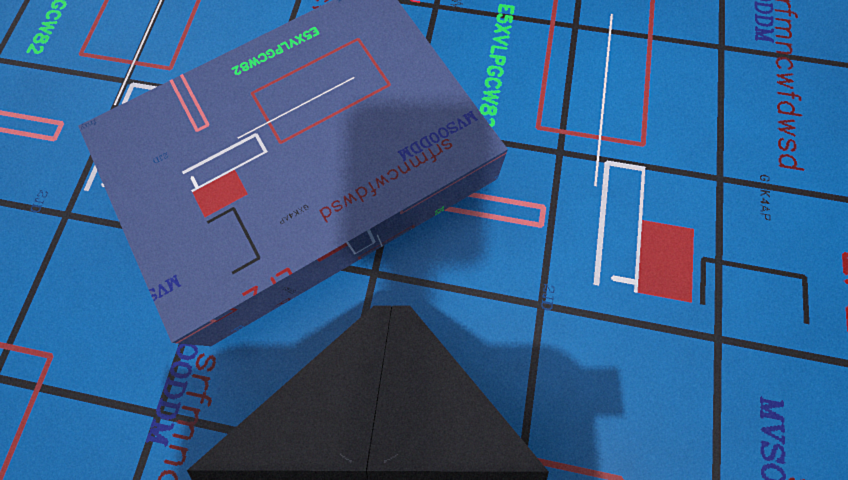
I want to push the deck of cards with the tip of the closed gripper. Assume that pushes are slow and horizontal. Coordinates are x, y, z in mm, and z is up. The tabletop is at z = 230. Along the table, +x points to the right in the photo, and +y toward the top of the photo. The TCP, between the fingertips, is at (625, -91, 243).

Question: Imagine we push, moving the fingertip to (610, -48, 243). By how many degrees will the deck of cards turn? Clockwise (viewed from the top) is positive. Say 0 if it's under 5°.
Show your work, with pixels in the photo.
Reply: The push goes from (393, 318) to (342, 165).
In the photo, it goes mostly up.
The center of mass is at (299, 153). Projected to the push's height, it's at (295, 147).
The push's line passes right of the center of mass.
Pushing up, right of the center of mass, turns it counterclockwise.
Answer: -11
